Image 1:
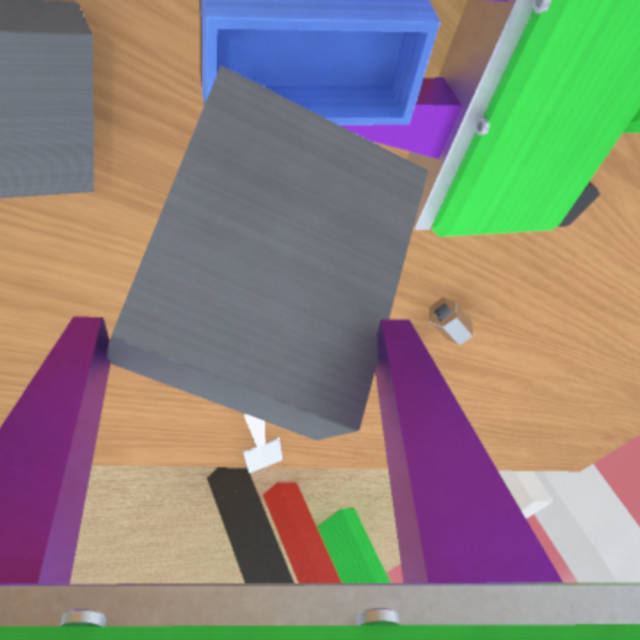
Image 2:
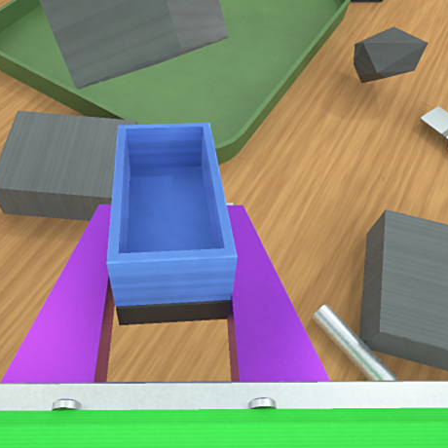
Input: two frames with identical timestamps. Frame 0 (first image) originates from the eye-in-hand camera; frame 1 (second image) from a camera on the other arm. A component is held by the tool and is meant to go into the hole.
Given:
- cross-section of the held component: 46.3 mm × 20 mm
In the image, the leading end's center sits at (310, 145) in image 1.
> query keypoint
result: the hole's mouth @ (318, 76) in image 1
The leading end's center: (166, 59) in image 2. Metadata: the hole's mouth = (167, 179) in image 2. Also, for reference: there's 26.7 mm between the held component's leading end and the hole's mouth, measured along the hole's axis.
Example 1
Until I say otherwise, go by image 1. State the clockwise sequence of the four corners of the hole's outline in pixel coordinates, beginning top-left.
(217, 28), (428, 32), (403, 117), (215, 118)

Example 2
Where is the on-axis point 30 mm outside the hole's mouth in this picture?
(342, 158)

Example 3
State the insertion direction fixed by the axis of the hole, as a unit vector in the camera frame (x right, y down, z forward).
[-0.13, -0.83, 0.55]

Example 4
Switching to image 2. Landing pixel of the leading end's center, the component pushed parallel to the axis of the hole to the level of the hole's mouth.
(170, 163)

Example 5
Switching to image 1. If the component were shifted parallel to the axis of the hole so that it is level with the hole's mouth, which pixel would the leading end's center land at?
(292, 73)

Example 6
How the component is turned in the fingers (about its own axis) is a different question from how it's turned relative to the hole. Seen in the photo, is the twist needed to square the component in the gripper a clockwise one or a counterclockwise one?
It's a counterclockwise twist.

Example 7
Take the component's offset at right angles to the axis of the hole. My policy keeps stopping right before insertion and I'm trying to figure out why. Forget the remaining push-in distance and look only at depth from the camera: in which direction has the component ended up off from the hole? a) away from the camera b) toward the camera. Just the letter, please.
b

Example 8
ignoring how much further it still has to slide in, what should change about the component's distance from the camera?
make it farther

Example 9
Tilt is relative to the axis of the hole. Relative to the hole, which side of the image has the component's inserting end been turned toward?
Right

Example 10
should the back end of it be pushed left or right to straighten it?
right

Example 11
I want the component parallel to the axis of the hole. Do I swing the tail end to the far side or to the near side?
Near side

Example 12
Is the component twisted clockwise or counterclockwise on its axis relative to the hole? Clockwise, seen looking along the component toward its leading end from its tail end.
Clockwise
